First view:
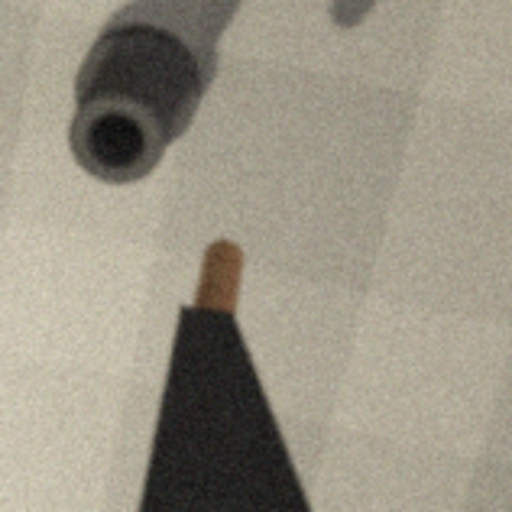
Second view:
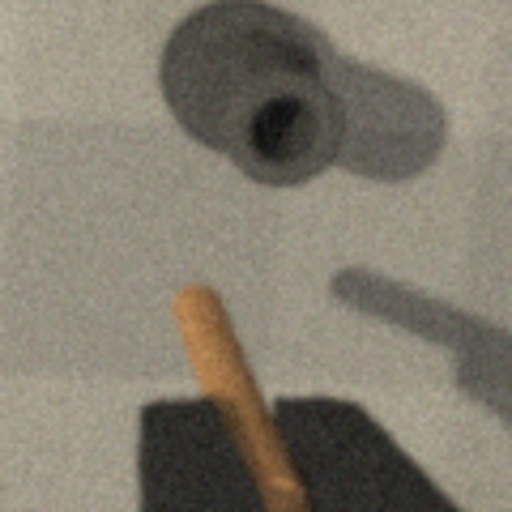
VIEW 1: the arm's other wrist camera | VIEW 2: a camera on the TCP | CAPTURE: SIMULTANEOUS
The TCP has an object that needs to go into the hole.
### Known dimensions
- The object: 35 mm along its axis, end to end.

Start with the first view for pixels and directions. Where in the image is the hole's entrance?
(116, 140)
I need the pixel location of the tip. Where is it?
(224, 256)
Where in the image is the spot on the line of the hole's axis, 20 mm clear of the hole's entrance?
(85, 211)
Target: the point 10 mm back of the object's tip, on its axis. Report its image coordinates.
(215, 303)
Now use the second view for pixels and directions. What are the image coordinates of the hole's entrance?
(286, 131)
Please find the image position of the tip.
(197, 306)
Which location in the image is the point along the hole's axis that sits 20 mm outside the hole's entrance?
(352, 209)
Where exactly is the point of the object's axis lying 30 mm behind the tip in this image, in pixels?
(262, 471)
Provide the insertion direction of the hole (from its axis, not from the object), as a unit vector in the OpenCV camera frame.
[-0.04, -0.22, 0.97]
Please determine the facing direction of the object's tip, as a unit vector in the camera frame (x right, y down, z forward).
[0.02, -0.22, 0.97]
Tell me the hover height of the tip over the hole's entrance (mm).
6.1 mm
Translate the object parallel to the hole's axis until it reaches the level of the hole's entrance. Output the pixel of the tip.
(182, 279)
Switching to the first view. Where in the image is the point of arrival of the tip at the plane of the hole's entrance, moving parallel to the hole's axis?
(228, 233)
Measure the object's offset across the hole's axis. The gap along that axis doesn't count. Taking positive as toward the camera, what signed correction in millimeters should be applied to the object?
+6.7 mm
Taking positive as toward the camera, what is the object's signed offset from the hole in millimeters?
-6.7 mm
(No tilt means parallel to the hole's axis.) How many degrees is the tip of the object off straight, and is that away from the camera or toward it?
3°, toward the camera
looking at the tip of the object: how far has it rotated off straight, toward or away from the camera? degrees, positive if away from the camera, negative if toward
-3°
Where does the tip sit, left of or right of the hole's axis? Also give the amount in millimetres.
Right, 14.5 mm
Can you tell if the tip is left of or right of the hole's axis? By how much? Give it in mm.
Right, 14.5 mm
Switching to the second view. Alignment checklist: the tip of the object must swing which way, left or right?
left
